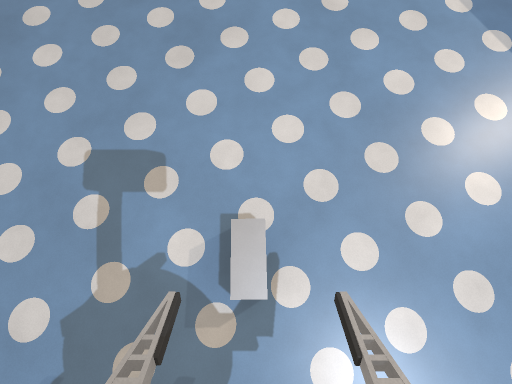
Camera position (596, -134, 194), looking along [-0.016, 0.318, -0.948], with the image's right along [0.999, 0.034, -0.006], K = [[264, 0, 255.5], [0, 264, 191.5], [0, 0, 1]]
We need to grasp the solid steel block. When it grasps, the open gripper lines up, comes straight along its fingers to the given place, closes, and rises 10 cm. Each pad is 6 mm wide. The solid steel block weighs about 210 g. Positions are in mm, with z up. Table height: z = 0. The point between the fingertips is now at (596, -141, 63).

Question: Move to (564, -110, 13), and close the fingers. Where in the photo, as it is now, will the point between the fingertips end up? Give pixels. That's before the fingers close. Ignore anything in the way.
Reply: (211, 242)

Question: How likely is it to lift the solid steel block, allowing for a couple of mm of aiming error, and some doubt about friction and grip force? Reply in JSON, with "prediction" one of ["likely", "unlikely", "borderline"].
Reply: {"prediction": "borderline"}

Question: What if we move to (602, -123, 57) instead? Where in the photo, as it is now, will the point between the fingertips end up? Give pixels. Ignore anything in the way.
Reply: (270, 257)

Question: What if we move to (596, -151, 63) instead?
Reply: (256, 319)
